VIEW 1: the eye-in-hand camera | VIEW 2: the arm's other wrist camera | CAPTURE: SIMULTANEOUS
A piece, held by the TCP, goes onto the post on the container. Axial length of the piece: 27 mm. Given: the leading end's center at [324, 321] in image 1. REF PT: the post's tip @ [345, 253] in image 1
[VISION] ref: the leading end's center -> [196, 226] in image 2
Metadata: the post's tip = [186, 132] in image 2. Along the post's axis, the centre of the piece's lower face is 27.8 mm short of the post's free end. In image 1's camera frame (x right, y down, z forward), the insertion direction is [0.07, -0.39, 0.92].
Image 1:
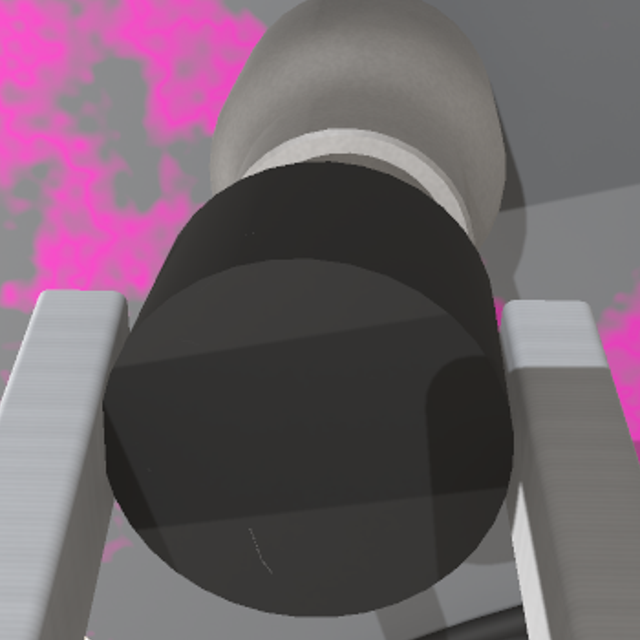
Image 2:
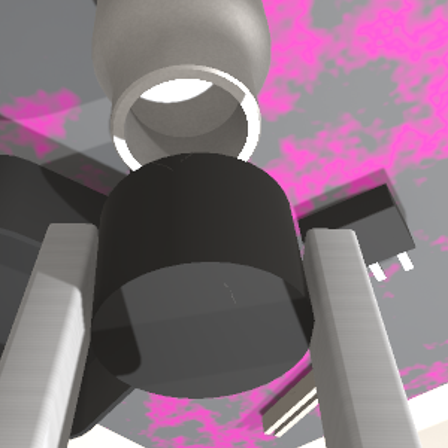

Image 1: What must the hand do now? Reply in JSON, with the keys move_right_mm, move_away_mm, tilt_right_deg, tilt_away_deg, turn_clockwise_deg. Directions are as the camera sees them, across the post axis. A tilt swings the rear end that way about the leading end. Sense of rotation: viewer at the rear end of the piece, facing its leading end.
{"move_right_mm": 1.4, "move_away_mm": 2.9, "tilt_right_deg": 0, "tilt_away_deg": 0, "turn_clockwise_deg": 0}
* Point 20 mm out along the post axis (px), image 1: [337, 317]
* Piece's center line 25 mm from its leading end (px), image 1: [306, 436]
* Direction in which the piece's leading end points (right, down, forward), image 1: [0.07, -0.39, 0.92]
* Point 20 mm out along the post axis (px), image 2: [189, 190]
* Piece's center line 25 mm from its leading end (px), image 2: [202, 326]
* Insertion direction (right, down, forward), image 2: [-0.05, -0.68, 0.73]
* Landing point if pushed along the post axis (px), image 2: [191, 143]
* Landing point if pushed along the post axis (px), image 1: [338, 232]

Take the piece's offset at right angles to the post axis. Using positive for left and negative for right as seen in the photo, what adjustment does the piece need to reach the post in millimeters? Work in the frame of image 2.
+0.9 mm

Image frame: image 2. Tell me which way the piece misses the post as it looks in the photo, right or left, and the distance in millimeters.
Right, 0.9 millimeters
